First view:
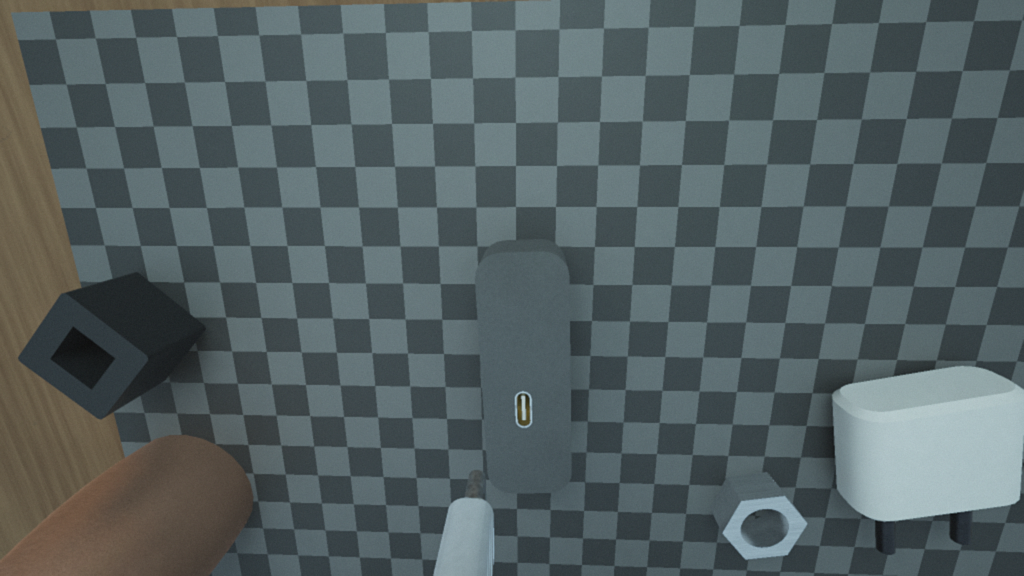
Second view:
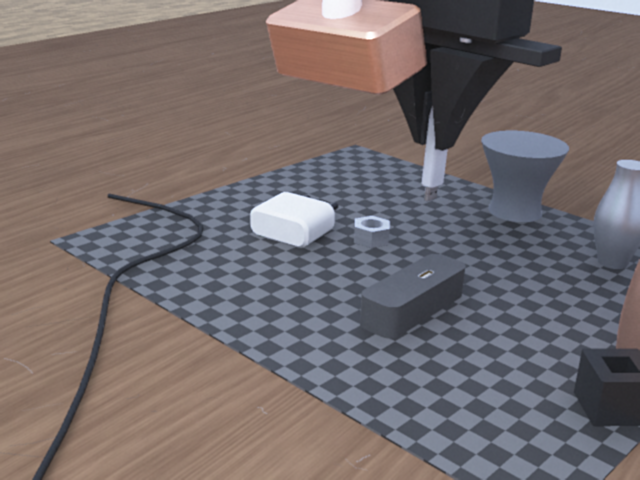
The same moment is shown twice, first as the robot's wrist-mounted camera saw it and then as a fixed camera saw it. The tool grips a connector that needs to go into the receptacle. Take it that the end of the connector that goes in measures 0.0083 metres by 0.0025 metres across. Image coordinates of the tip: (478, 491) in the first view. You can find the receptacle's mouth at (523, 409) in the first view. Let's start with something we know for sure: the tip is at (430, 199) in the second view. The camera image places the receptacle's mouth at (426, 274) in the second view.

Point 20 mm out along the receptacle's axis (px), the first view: (521, 460)
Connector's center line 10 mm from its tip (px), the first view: (469, 546)
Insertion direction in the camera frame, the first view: [0.05, -0.27, 0.96]
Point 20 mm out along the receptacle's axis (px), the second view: (429, 236)
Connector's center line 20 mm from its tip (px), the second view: (435, 155)
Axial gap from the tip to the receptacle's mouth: 43.5 mm
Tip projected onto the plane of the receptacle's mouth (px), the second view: (421, 285)
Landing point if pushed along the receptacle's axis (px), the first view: (498, 367)
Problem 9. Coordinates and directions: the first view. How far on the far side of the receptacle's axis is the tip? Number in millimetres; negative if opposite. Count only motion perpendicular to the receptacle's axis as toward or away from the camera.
-10.5
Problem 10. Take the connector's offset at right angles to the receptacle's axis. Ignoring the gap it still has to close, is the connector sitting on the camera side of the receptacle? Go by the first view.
Yes
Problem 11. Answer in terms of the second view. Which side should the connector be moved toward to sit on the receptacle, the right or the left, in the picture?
right
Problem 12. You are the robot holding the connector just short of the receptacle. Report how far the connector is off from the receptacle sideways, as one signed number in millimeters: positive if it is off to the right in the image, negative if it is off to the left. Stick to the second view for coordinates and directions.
-1.4 mm
